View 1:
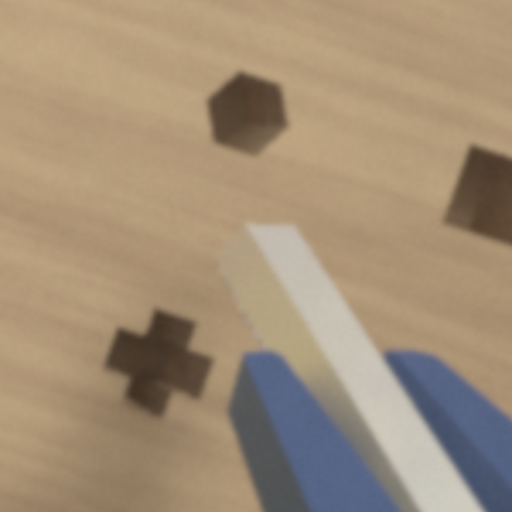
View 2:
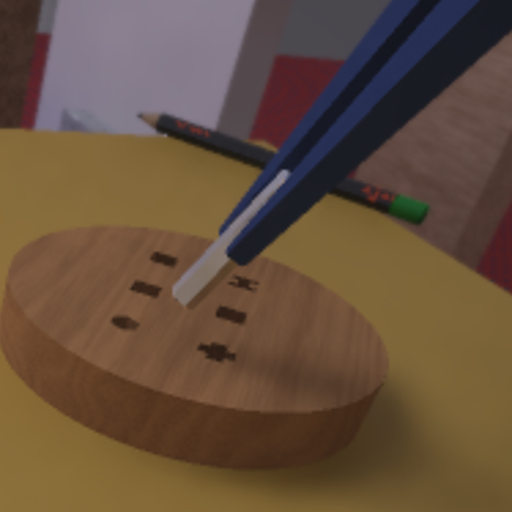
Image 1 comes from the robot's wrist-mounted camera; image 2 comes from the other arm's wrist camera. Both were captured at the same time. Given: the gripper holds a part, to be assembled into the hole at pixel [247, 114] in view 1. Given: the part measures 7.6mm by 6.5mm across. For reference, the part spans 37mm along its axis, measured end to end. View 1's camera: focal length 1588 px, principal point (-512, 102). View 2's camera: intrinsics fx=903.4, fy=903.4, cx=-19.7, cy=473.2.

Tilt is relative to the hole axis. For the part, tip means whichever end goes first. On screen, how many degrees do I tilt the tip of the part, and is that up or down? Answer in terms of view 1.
25°, down
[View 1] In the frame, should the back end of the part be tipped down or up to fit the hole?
up
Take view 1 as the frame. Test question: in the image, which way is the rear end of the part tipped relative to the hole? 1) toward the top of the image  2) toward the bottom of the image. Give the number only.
2
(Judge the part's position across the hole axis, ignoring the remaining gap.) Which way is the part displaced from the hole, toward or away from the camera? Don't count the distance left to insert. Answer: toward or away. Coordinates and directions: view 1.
toward
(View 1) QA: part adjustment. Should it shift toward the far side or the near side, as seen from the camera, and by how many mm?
Far side, 1.3 mm
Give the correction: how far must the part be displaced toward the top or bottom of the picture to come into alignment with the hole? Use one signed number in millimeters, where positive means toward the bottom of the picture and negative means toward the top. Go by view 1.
-11.6 mm
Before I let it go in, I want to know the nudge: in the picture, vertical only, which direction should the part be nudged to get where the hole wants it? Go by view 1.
Up
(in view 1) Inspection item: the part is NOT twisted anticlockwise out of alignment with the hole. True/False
False
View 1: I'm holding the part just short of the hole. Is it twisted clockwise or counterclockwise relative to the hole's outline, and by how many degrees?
Counterclockwise, 18 degrees.
